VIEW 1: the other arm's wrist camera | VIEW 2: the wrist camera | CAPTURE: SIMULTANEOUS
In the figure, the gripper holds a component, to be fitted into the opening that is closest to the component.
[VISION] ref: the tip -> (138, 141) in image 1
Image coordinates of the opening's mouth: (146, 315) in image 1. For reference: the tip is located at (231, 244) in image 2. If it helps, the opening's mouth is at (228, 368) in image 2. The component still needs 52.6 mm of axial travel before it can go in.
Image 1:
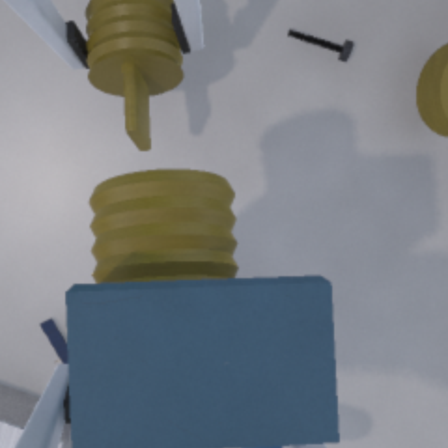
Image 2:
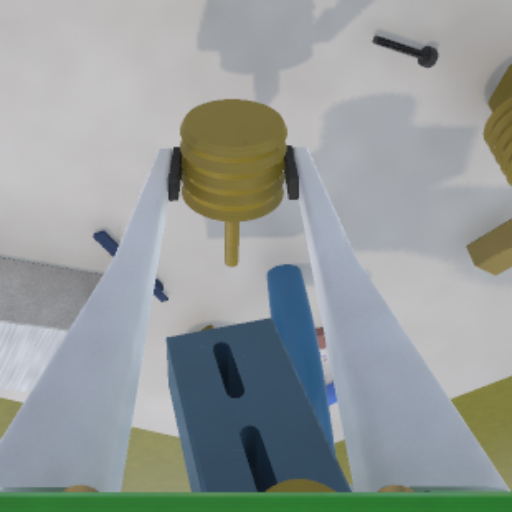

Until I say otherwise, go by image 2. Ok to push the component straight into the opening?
No. Roll the component 15° counterclockwise, as seen from its rear end. Then guide it straight in.
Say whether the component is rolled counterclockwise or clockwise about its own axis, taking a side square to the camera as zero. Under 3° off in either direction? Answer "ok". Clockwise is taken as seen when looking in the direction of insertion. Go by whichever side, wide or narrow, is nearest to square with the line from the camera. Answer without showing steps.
ok
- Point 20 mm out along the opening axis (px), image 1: (143, 249)
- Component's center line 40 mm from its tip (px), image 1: (133, 9)
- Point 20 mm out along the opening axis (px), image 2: (228, 324)
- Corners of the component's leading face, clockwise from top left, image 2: (225, 224), (237, 224), (238, 266), (224, 266)
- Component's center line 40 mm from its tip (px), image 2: (233, 123)
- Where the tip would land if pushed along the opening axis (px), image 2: (229, 370)
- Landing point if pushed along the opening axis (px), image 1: (146, 315)
